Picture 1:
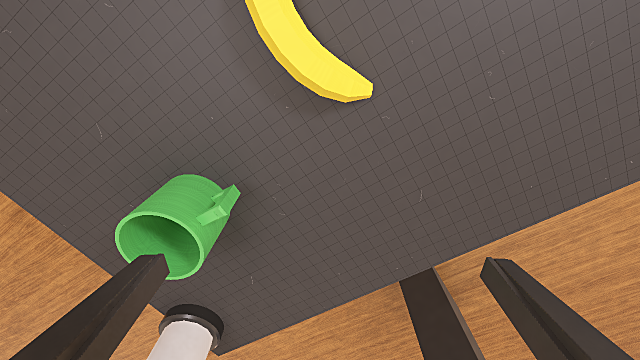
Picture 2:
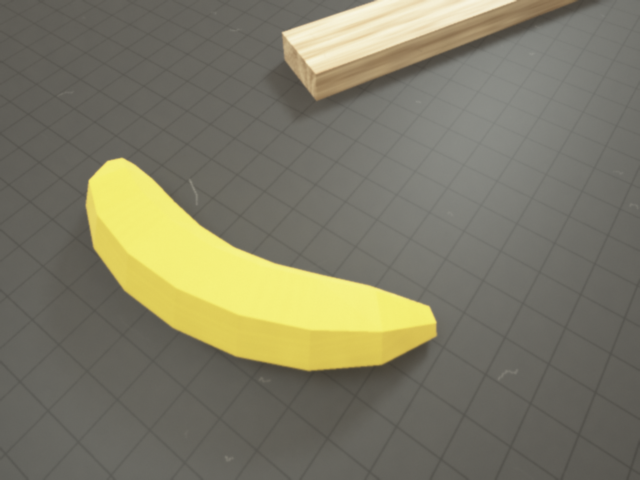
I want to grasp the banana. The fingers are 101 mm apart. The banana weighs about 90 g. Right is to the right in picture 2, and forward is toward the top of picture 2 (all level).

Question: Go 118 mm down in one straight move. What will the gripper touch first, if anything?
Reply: Nothing
